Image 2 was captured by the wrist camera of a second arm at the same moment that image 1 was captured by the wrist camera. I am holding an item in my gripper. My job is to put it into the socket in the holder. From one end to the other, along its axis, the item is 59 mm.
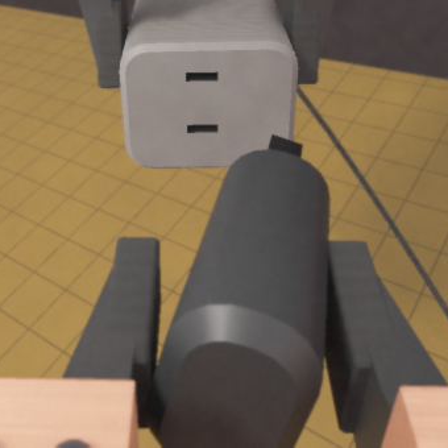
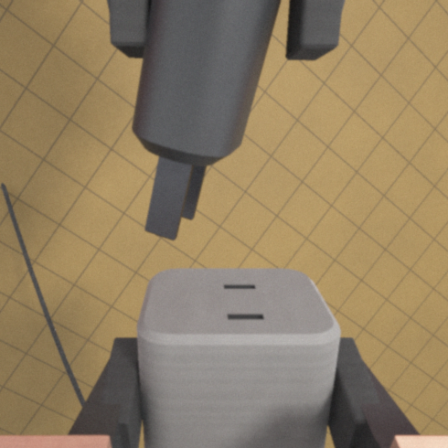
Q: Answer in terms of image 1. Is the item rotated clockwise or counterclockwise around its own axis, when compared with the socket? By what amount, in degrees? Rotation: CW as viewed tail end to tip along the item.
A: 15 degrees clockwise
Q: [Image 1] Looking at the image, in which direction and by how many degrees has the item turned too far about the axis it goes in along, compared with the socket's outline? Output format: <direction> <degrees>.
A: clockwise 15
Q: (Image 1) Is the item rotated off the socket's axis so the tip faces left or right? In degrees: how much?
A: 13 degrees right
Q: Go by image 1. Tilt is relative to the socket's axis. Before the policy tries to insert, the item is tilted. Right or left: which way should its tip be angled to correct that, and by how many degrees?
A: Left, 13 degrees
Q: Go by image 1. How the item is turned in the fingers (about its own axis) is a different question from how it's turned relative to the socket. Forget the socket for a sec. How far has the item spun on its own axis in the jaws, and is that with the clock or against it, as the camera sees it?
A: 13 degrees with the clock
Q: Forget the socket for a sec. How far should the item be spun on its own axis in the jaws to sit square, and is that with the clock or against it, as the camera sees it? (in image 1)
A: 13 degrees against the clock
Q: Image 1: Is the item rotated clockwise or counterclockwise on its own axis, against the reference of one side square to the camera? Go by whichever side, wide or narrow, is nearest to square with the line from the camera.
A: Clockwise
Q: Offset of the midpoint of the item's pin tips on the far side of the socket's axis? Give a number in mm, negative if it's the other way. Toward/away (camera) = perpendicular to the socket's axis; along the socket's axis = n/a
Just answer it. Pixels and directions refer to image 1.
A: 9.9
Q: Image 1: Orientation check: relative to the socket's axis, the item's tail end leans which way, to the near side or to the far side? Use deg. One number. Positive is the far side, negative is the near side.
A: -7
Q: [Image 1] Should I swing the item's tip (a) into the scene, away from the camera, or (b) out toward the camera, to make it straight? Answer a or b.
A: b
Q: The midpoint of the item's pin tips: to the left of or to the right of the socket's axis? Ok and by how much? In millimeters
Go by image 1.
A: 13.5 mm right
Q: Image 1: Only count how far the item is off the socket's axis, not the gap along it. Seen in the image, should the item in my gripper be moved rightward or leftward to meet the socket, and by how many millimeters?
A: Leftward, 13.5 mm
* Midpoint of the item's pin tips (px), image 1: (277, 168)
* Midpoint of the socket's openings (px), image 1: (202, 103)
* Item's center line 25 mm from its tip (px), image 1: (261, 240)
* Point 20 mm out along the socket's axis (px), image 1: (204, 153)
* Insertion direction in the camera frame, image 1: [0.01, -0.45, 0.89]
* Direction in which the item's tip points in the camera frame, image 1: [0.24, -0.36, 0.90]
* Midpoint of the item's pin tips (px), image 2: (170, 225)
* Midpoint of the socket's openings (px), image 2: (242, 300)
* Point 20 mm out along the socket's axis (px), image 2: (246, 205)
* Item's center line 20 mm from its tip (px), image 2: (191, 130)
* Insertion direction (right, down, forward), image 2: [0.00, 0.94, 0.35]
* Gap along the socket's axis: 13.6 mm
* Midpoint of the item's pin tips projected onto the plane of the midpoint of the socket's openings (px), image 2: (172, 283)
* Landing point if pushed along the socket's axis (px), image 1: (269, 133)
